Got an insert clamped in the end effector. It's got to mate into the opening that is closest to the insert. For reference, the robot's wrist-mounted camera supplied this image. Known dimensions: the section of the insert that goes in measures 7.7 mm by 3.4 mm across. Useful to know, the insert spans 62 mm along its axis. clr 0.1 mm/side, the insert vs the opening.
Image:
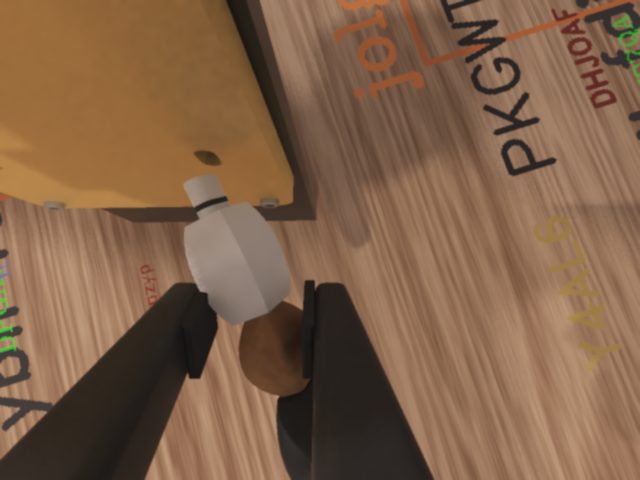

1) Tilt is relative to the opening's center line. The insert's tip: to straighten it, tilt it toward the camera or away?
Away, by 6°.

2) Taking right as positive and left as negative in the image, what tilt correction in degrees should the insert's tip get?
27°

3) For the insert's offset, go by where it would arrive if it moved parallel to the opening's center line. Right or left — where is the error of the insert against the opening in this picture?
Left

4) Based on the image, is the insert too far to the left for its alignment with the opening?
Yes

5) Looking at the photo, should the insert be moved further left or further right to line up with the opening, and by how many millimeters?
Further right, 1.3 mm
